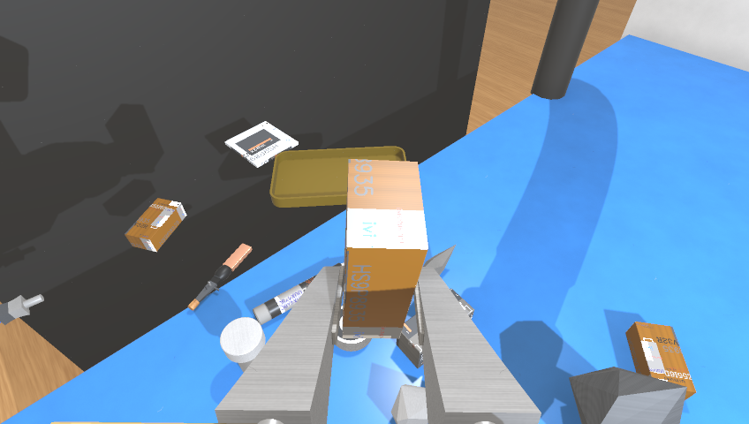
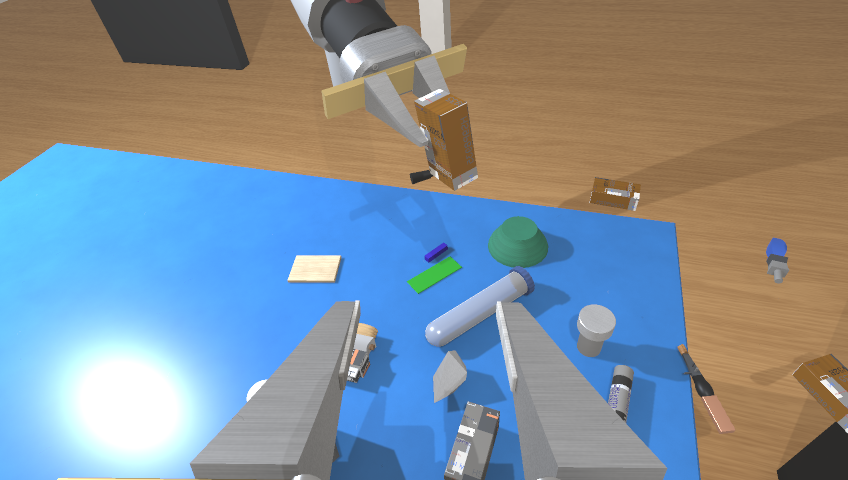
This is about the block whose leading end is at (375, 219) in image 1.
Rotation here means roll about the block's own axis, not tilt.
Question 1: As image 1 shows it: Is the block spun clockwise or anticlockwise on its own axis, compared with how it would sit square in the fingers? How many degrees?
5° clockwise

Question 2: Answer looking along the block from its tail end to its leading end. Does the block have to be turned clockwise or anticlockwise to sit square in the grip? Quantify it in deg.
5° anticlockwise

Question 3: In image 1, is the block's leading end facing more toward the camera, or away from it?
Away

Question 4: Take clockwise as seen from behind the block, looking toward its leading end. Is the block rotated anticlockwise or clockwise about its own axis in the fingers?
Clockwise
